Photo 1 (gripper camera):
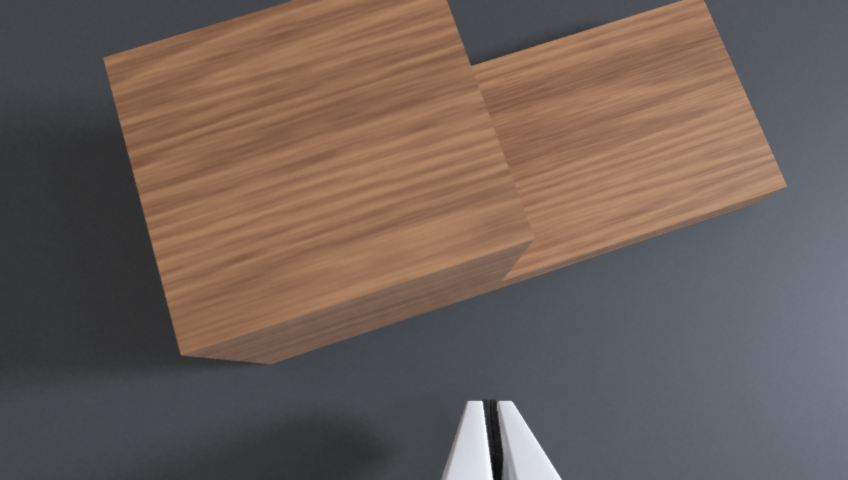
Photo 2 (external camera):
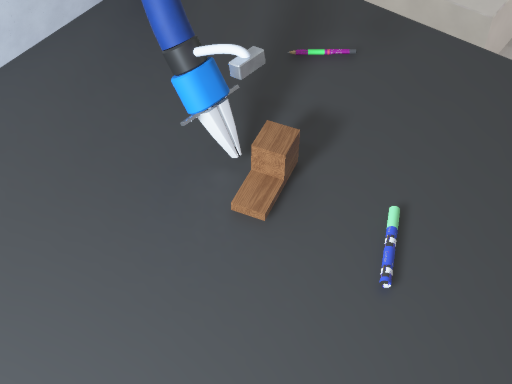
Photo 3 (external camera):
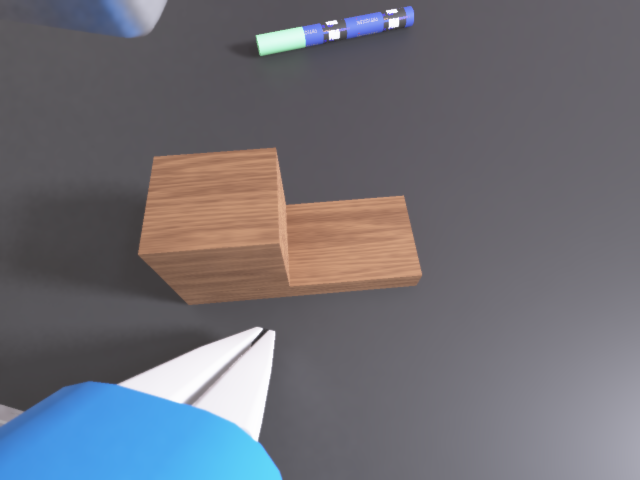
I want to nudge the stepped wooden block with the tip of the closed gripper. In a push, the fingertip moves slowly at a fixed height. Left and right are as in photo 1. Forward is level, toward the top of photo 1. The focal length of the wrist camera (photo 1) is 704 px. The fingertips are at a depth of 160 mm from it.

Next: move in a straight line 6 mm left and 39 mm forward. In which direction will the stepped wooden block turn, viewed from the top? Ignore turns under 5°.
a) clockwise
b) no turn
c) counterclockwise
c
